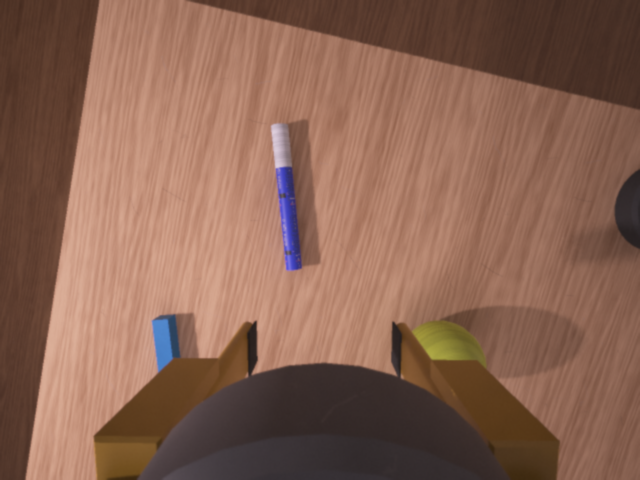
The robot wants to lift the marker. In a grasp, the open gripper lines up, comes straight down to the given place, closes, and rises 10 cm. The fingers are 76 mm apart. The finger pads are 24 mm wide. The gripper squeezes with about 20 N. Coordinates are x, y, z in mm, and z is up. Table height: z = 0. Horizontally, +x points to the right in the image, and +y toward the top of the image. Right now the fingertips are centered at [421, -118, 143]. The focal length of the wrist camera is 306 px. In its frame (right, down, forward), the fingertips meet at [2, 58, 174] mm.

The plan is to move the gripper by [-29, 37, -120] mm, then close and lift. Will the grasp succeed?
No

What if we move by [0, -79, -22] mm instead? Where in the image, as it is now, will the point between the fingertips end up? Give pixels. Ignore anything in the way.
[324, 442]

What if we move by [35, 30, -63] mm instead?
[370, 268]
